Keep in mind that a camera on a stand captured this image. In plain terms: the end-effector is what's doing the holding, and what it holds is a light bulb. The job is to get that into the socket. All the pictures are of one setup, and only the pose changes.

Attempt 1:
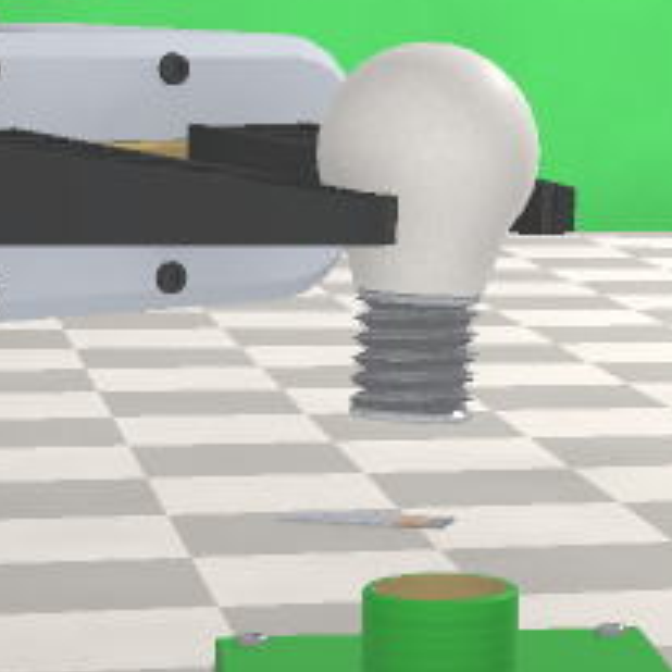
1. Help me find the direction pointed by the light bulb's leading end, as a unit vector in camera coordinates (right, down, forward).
[-0.07, 1.00, 0.03]
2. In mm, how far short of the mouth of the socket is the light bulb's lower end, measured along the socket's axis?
24 mm

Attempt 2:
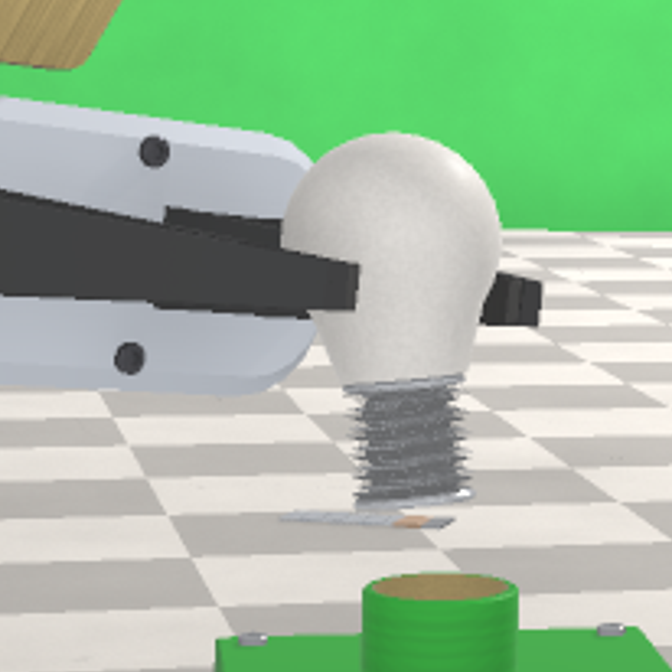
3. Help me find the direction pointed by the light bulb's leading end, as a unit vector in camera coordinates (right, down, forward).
[0.09, 1.00, -0.01]
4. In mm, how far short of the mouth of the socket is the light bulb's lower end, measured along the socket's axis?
12 mm

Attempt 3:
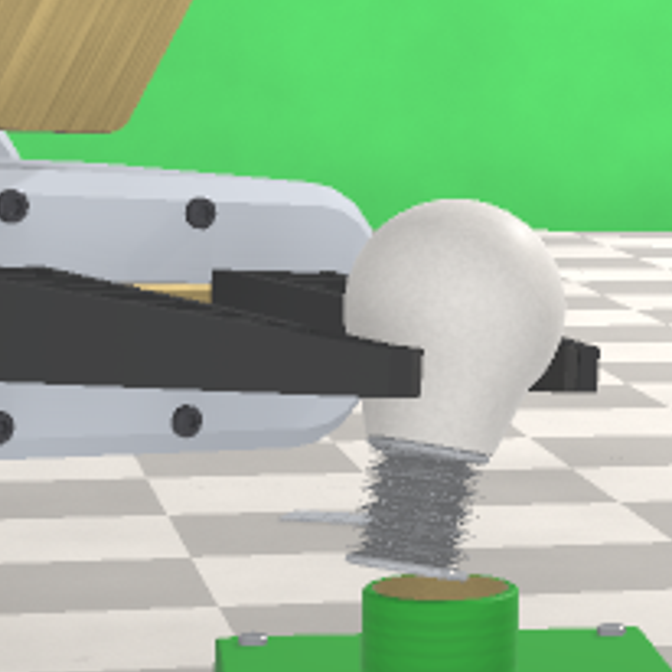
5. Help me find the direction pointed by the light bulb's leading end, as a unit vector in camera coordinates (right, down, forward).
[-0.16, 0.98, -0.13]
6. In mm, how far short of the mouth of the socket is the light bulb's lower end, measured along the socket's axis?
4 mm

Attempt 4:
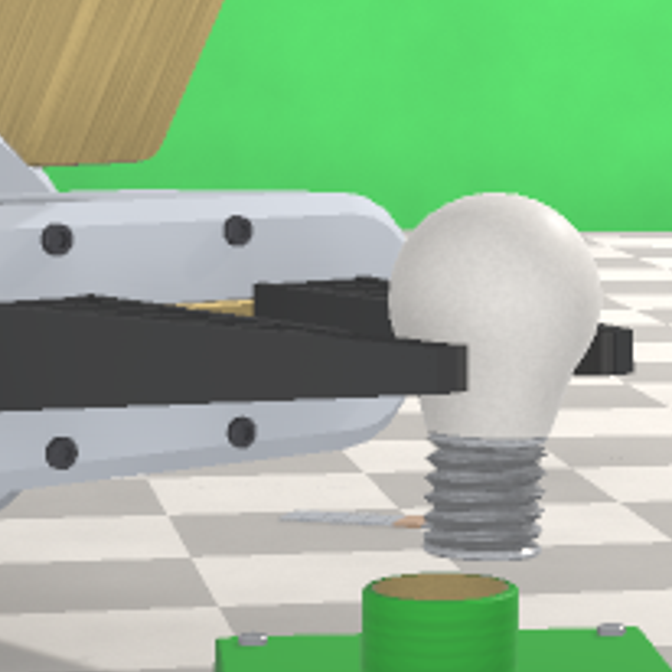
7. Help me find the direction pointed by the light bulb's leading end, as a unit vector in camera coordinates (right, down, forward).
[-0.06, 1.00, 0.04]
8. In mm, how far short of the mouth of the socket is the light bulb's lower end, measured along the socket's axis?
3 mm
